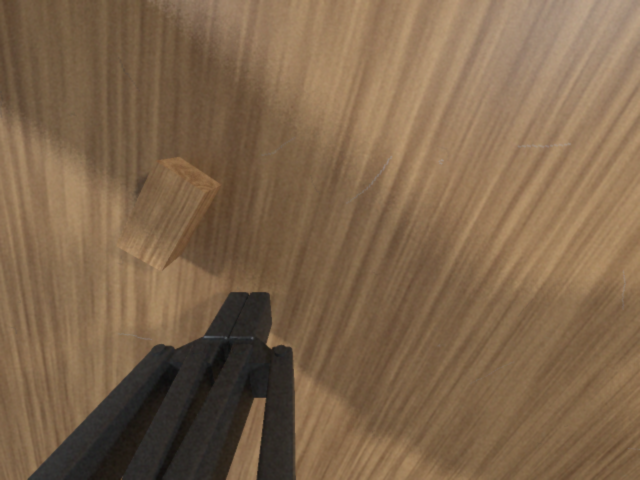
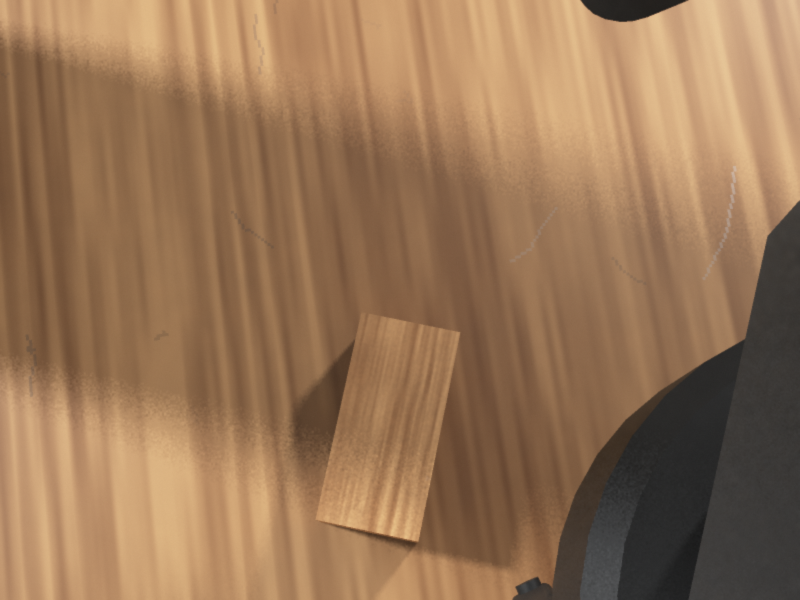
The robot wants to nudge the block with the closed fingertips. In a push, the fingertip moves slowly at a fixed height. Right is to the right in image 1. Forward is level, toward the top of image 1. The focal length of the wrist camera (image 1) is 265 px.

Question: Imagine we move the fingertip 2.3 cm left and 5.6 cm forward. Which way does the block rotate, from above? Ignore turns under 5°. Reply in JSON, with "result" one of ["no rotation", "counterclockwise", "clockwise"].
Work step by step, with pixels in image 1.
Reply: The push goes from (251, 308) to (188, 204).
In image 1, it goes mostly up.
The center of mass is at (170, 214).
The push's line passes right of the center of mass.
Pushing up, right of the center of mass, turns it counterclockwise.
Answer: {"result": "counterclockwise"}

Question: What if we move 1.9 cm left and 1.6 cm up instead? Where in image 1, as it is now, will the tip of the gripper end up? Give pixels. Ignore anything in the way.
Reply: (202, 328)

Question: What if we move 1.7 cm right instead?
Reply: (283, 308)

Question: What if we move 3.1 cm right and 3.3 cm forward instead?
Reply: (309, 251)

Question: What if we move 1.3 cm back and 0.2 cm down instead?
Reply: (254, 326)
